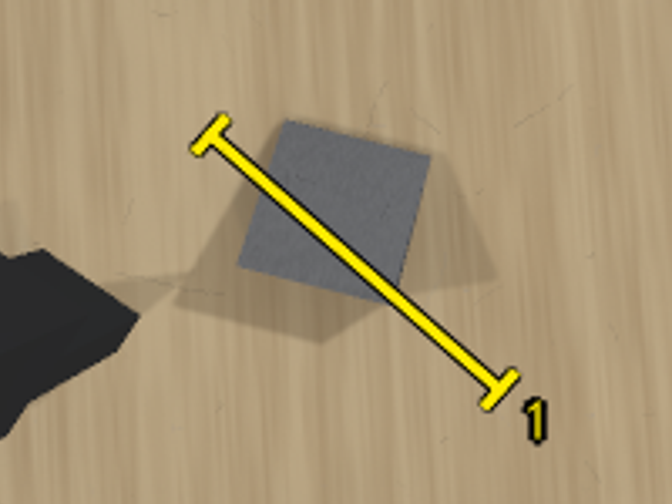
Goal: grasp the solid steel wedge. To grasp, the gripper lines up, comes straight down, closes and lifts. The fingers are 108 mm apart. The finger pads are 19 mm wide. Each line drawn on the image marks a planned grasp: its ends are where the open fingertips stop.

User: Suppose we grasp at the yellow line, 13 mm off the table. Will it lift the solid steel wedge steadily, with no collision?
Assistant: No.
